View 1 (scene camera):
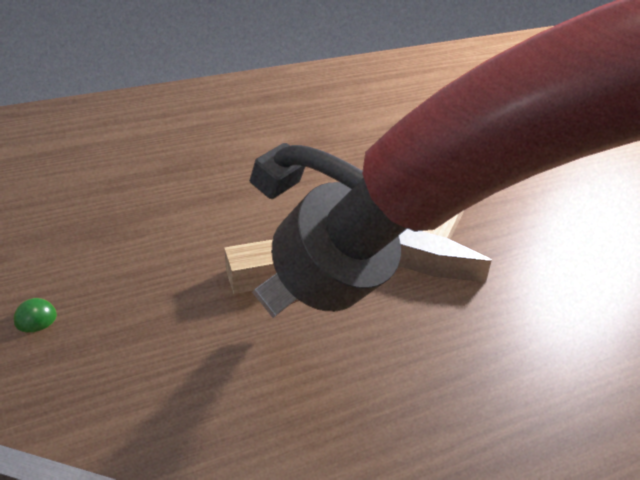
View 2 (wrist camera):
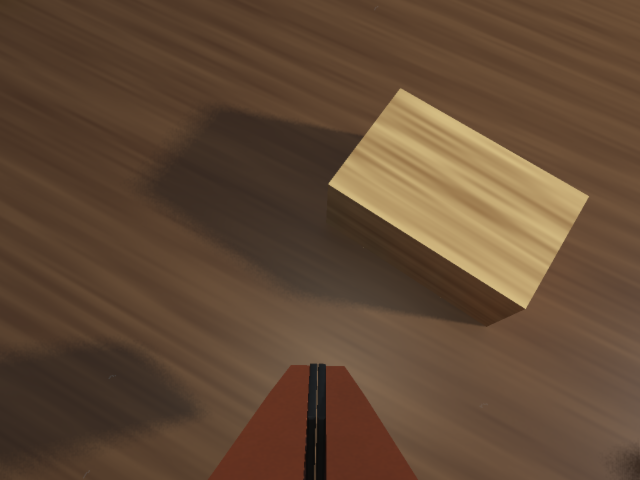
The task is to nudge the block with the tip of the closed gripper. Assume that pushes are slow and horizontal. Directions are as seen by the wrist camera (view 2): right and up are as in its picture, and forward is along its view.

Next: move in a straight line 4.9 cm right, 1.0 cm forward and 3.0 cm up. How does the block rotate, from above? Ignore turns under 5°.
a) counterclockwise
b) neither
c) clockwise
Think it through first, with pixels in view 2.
The push goes from (316, 398) to (517, 263).
In view 2, it goes mostly right.
The center of mass is at (444, 210). Projected to the push's height, it's at (451, 199).
The push's line passes below the center of mass.
Pushing right, below the center of mass, turns it counterclockwise.
Answer: a
